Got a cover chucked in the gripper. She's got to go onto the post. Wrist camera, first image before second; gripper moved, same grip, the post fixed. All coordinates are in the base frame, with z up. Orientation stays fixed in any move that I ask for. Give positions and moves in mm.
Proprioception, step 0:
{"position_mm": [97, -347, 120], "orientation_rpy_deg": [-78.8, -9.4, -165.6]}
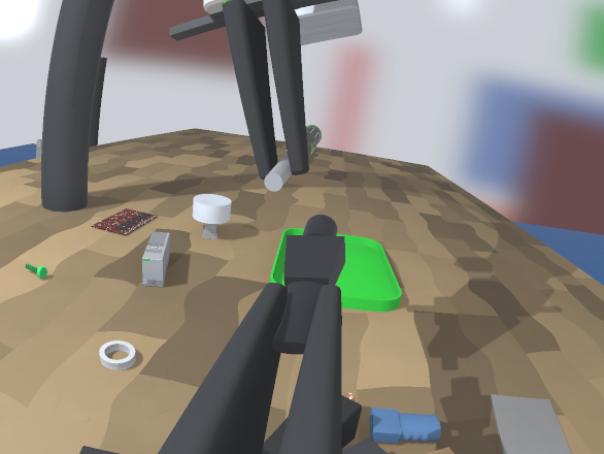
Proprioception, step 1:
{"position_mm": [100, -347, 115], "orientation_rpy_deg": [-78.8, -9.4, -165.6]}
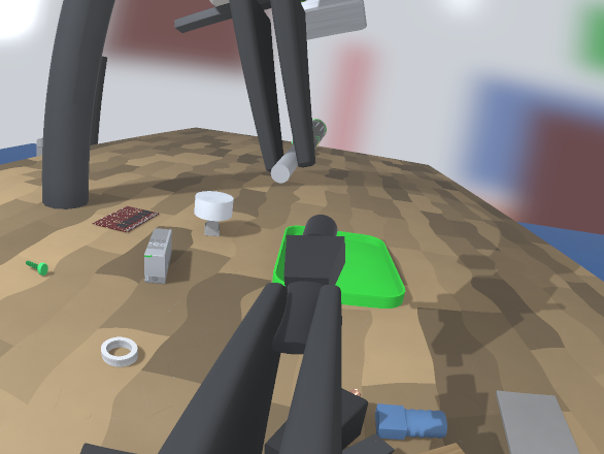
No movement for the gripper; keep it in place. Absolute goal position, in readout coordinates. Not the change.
[100, -347, 115]
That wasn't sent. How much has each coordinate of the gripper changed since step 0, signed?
[3, 0, -5]
